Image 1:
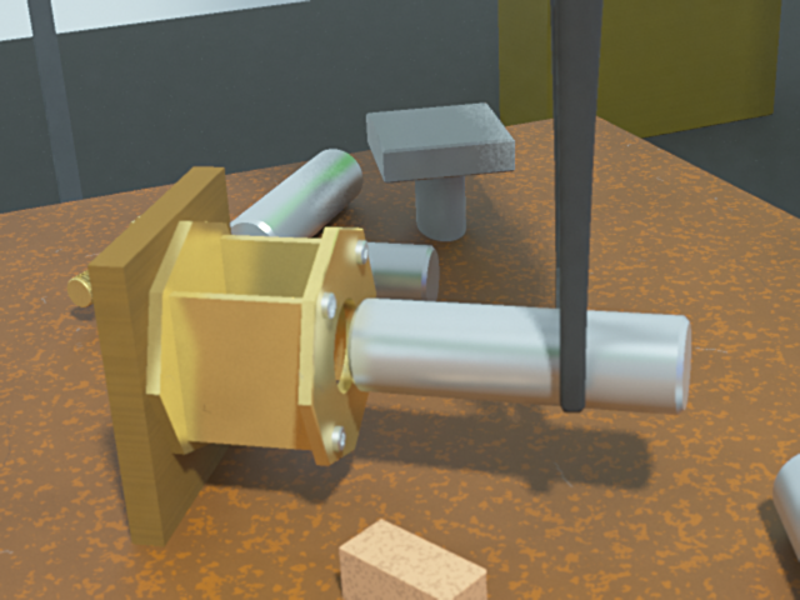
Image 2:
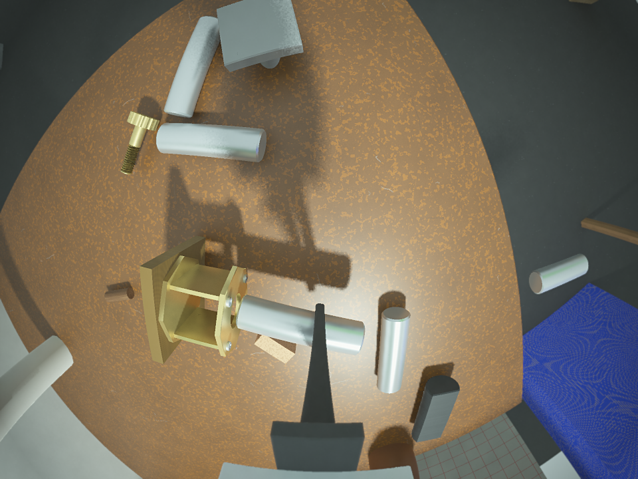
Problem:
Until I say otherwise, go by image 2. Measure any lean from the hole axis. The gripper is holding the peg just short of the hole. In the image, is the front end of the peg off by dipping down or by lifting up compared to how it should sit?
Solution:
up
